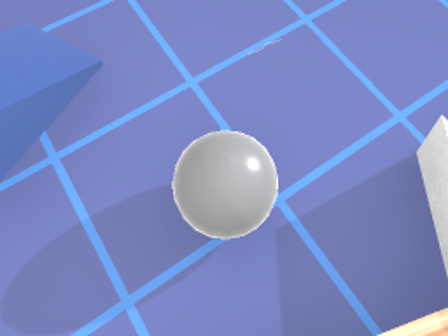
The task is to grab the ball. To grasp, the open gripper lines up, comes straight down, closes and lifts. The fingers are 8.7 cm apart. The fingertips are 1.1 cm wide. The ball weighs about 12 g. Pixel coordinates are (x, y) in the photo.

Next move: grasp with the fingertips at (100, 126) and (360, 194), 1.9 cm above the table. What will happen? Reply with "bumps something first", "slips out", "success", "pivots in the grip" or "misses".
success
